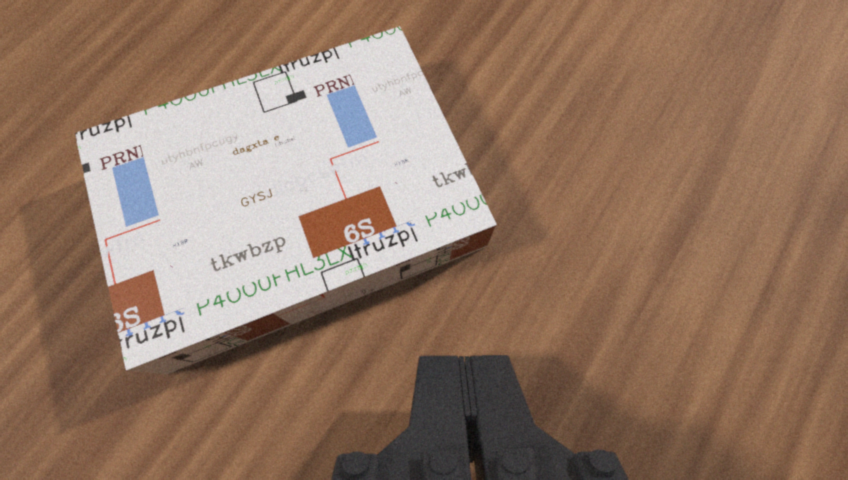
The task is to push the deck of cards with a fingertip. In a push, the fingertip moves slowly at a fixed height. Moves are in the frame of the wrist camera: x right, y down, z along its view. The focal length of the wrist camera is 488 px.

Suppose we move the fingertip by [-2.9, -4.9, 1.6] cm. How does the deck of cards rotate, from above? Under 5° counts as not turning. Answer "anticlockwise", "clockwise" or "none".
anticlockwise
